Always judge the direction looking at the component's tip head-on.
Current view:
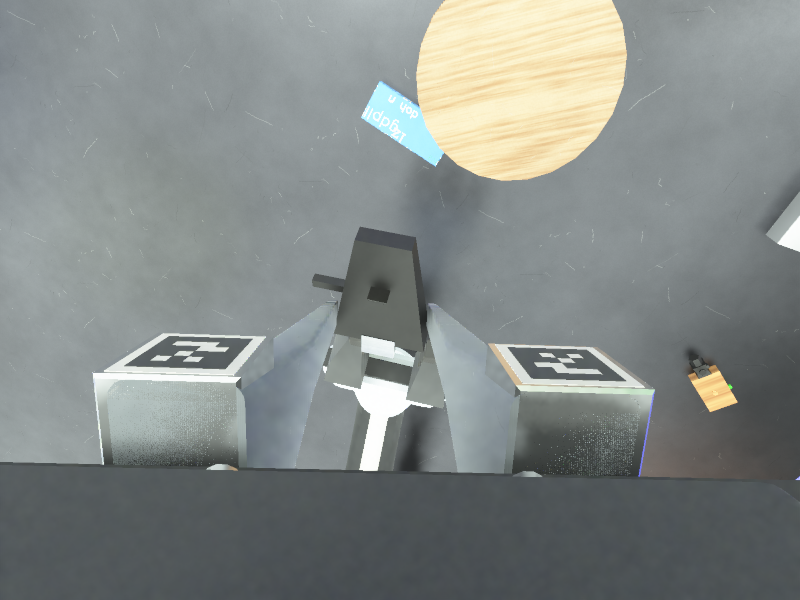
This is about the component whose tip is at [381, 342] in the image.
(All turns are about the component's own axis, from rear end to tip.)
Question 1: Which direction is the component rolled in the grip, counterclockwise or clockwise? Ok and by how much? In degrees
12° counterclockwise
